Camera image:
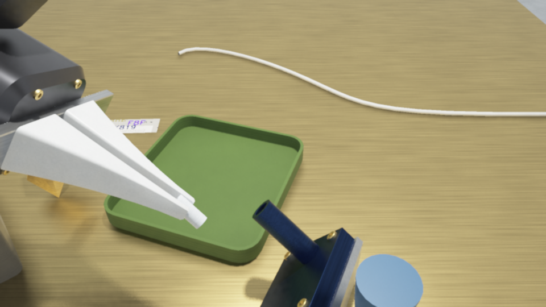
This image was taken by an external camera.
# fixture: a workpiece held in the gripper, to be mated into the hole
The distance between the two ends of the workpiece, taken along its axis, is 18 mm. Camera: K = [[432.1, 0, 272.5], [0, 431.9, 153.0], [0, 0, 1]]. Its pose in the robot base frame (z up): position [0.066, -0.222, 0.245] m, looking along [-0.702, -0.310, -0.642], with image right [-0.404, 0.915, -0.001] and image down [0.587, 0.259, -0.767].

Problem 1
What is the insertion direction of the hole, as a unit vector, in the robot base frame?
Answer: [0.00, 0.78, -0.63]
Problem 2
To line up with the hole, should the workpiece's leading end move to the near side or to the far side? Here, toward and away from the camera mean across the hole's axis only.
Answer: Far side
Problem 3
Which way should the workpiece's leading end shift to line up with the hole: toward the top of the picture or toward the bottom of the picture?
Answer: Up
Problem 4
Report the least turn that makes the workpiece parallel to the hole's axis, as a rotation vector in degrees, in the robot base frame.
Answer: [0, 0, 0]
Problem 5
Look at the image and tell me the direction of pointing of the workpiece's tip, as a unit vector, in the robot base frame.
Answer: [0.00, 0.78, -0.63]
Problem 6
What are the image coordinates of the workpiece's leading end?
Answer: x=201, y=223
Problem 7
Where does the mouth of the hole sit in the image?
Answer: x=260, y=208
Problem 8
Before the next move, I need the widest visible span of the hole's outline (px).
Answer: 16 px
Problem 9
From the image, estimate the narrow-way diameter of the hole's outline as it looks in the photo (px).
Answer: 4 px
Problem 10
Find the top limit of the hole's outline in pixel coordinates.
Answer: x=266, y=202
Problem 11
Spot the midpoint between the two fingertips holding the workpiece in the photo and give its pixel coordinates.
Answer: x=189, y=210
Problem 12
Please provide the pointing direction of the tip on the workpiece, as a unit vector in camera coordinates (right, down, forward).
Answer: [0.71, 0.68, 0.16]
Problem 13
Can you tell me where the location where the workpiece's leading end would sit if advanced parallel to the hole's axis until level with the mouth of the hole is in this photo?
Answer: x=233, y=251
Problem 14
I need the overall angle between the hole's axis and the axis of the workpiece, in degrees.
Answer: 0°
